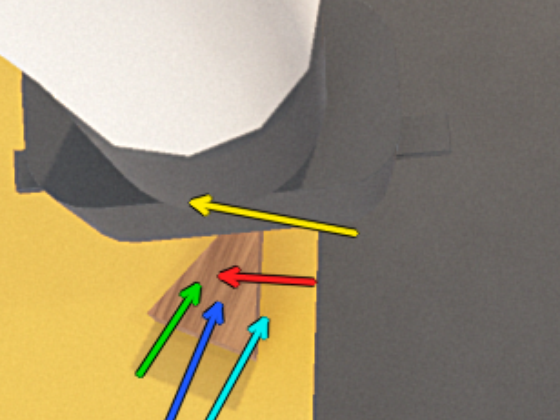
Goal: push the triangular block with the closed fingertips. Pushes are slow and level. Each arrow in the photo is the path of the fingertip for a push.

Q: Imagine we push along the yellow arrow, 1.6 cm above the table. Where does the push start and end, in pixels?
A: From (355, 233) to (193, 202)

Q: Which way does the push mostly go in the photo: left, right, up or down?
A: left

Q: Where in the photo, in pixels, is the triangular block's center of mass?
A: (223, 289)

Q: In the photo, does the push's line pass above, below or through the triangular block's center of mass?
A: Above it

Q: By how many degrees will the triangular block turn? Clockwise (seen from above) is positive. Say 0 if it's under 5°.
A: -47
